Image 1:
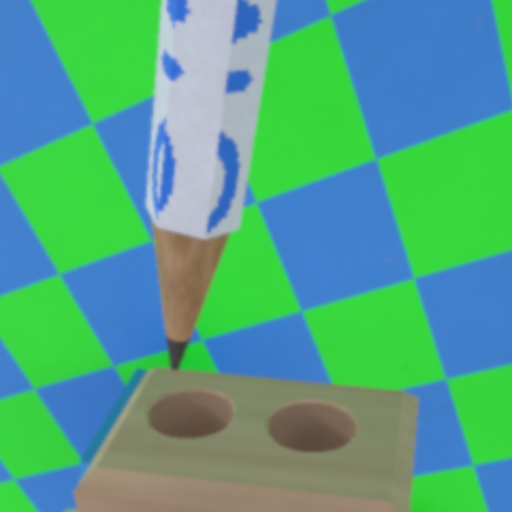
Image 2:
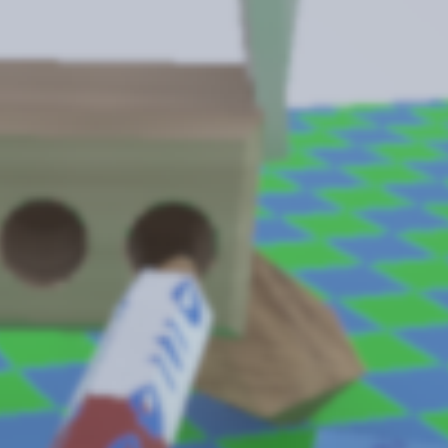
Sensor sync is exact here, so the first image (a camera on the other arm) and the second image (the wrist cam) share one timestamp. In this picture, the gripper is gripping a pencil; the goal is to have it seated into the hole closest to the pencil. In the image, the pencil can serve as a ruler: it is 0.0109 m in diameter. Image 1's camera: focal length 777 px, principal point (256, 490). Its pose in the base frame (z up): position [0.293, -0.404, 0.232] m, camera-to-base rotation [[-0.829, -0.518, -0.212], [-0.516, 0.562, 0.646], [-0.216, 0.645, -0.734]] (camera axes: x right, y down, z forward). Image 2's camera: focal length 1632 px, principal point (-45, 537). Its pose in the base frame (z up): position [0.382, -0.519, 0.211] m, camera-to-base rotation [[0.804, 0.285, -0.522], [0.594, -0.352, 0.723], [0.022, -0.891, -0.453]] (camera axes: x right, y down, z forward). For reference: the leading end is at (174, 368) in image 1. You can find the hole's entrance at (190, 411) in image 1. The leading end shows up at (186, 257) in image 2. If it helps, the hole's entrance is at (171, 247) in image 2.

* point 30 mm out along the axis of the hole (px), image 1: (173, 187)
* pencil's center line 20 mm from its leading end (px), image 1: (192, 219)
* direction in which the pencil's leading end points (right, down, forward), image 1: [-0.17, 0.73, 0.66]
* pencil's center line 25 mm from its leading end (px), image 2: (158, 327)
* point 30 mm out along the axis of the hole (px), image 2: (186, 333)
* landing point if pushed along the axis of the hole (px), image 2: (182, 238)
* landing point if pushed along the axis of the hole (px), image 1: (178, 415)

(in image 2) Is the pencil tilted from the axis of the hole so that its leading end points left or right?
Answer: right

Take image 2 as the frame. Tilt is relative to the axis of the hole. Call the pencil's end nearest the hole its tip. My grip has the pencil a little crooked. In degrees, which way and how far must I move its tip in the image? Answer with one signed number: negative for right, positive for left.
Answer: 10°

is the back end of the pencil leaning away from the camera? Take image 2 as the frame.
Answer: no

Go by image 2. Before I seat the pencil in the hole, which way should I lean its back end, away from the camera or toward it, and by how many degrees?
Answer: Away from the camera, by 3 degrees.
